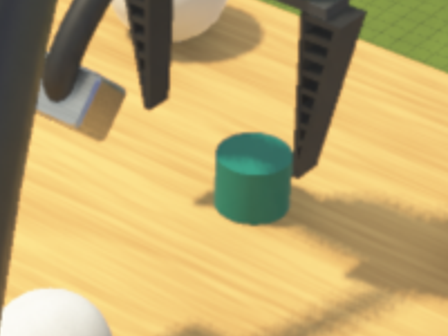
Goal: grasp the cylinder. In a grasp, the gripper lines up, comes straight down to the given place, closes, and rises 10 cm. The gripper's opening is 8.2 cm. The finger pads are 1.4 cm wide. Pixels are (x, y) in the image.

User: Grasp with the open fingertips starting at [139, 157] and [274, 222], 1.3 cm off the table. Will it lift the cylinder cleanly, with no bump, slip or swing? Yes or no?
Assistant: No
